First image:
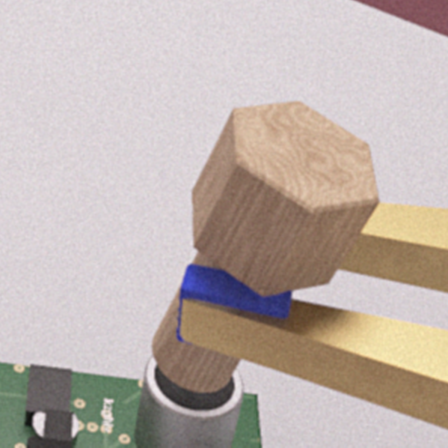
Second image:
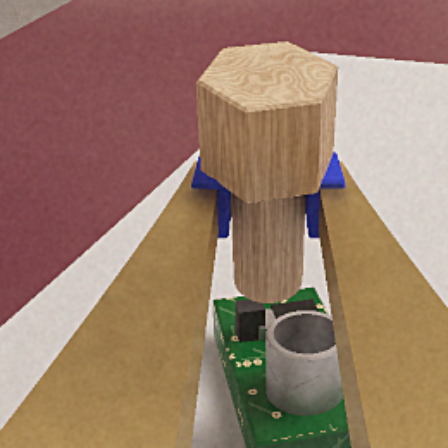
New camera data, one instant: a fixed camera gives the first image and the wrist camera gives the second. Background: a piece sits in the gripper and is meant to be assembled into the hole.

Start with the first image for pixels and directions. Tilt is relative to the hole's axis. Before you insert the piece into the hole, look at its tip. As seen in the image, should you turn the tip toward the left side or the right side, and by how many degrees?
The right side, 12 degrees

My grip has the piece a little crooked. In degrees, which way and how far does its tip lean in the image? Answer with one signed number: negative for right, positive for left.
12°

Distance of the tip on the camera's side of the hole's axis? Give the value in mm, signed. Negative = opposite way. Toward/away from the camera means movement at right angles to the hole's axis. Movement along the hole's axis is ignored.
7.8

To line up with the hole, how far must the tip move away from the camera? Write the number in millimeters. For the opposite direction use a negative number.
7.8

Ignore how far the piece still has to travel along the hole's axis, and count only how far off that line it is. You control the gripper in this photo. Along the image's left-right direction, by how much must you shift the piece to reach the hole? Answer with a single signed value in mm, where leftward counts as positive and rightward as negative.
-1.1 mm

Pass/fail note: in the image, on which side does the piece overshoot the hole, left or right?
Left

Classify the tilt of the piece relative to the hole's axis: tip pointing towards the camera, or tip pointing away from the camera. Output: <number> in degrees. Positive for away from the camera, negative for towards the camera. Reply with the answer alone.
1

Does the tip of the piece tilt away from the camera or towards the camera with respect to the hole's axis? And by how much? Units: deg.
1° away
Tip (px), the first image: (191, 356)
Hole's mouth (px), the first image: (194, 379)
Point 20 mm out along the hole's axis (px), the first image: (211, 294)
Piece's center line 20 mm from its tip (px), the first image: (237, 275)
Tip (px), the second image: (268, 278)
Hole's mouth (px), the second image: (307, 333)
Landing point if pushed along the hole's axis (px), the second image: (268, 331)
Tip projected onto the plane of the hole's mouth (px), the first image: (180, 412)
